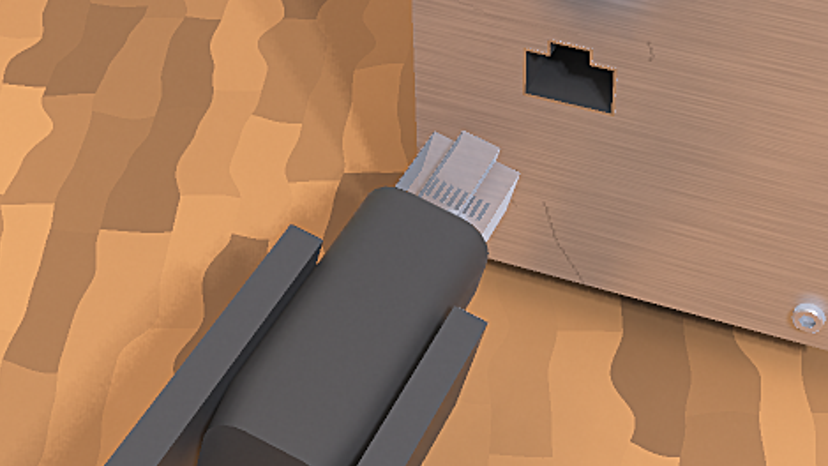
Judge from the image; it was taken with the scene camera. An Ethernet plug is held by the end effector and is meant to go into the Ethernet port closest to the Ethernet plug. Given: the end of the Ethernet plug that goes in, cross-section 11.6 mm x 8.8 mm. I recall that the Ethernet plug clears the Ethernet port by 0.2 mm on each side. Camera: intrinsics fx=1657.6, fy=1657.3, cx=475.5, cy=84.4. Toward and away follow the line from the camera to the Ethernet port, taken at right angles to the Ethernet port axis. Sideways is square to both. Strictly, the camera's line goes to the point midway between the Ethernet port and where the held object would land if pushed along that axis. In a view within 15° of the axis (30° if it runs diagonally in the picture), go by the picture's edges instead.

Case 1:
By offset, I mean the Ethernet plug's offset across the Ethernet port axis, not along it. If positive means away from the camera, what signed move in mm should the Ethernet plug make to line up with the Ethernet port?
-2.8 mm

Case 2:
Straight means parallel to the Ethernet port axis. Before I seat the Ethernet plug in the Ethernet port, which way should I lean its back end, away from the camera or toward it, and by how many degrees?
Away from the camera, by 2 degrees.

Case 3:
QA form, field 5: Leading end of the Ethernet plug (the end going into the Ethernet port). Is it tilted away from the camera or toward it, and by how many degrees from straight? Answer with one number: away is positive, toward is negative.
2°

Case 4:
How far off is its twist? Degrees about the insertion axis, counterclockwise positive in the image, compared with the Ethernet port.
-15

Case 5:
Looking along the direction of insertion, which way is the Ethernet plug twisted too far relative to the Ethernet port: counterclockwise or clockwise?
clockwise

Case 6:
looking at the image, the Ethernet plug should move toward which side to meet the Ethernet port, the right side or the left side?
the right side

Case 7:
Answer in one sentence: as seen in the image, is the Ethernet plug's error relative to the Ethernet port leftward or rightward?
Its error is leftward.
